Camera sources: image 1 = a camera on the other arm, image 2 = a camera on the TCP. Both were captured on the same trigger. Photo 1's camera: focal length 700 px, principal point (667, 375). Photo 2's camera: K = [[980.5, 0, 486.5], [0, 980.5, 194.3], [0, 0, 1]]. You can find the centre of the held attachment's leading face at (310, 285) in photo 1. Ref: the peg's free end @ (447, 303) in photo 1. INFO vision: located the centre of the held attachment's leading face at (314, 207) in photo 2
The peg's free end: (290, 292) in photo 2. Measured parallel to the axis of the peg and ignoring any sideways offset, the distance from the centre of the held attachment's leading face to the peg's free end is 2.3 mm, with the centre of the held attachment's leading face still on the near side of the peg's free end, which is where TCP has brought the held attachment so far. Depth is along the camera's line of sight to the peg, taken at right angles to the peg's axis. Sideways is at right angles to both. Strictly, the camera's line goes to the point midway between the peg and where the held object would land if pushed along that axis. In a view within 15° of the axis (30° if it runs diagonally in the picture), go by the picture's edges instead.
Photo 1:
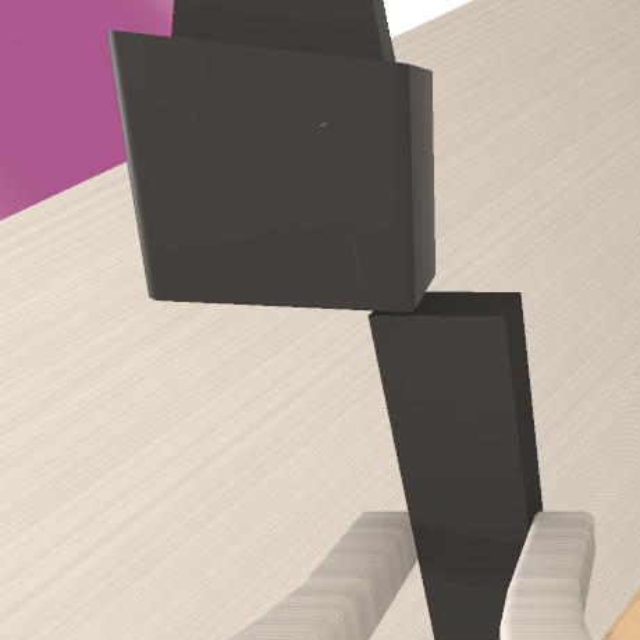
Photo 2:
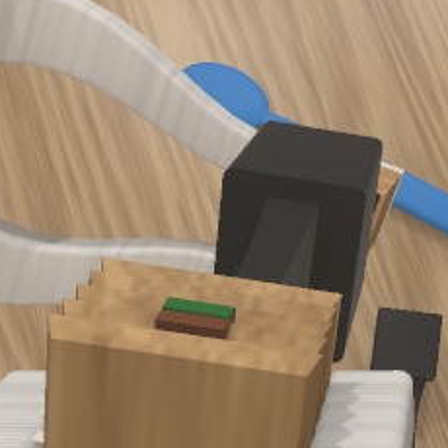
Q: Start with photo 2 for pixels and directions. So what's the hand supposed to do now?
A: Swing the held attachment's tail end 3 deg left and 7 deg toward the top of the picture, pivoting on its leading end. Turn it 11 deg clockwise, as seen from its tail end. Move the held attachment 4.9 mm left and 14.5 mm toward the bottom of the picture. Then guide it straight on.
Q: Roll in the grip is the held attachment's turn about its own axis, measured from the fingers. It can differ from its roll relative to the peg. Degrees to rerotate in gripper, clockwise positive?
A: -10°
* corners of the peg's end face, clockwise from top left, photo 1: (367, 315), (396, 291), (521, 292), (504, 316)
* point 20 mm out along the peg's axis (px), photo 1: (420, 120)
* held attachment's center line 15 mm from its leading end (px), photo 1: (299, 148)
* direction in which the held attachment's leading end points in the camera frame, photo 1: [-0.10, 0.93, 0.35]
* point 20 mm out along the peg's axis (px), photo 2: (255, 334)
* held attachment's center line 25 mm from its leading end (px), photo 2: (284, 270)
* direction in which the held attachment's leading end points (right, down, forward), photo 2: [-0.01, -0.32, 0.95]
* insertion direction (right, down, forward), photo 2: [0.05, -0.19, 0.98]
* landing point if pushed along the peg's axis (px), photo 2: (317, 204)
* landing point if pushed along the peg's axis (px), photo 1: (314, 304)
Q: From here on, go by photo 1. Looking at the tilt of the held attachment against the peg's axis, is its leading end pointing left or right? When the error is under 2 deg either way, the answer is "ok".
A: left
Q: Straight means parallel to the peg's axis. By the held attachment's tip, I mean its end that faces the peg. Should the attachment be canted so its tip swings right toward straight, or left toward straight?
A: Right
